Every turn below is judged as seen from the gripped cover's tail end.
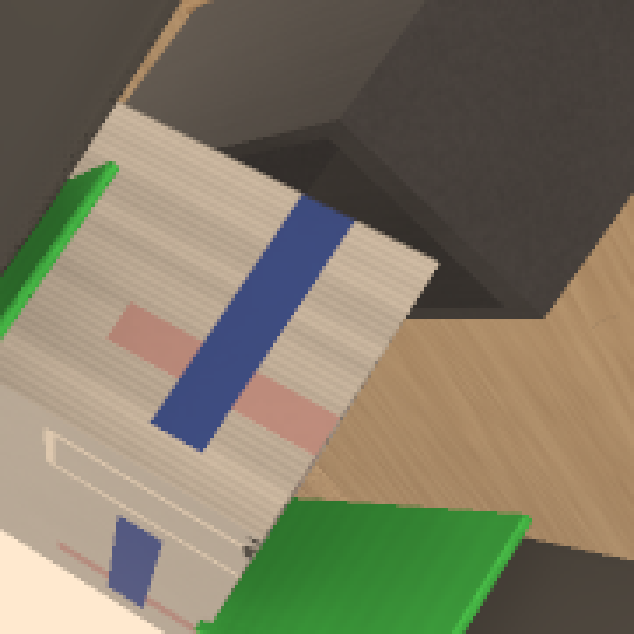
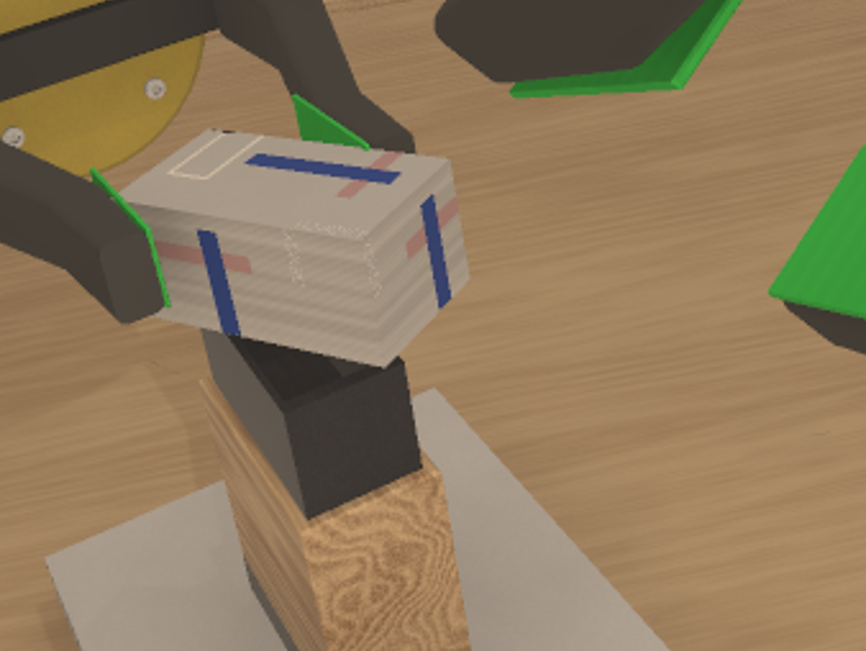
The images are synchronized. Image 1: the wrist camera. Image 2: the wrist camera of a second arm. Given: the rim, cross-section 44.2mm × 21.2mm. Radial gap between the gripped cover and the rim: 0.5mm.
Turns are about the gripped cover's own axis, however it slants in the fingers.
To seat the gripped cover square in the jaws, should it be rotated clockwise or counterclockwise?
Clockwise
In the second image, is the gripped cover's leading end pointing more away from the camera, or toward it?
Away
